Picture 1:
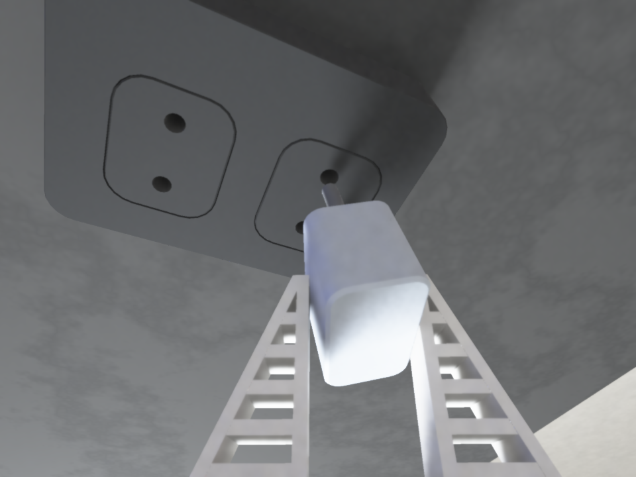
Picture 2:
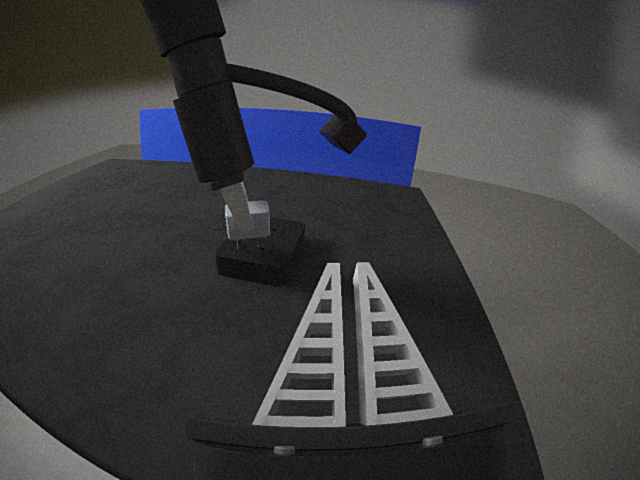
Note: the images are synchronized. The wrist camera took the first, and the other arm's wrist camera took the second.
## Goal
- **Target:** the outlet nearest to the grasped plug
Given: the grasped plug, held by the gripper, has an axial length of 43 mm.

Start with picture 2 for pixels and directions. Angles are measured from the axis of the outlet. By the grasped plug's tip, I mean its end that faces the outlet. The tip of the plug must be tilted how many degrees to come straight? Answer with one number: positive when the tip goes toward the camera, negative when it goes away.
+9°
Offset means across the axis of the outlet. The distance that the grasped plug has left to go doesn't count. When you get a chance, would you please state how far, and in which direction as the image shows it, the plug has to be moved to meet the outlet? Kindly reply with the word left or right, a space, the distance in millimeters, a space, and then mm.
right 2 mm
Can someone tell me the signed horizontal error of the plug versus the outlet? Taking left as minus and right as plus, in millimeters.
-2 mm
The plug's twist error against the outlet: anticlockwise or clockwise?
The twist error is anticlockwise.
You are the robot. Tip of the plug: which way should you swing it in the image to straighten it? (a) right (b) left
b
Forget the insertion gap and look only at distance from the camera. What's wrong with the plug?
Too close to the camera.
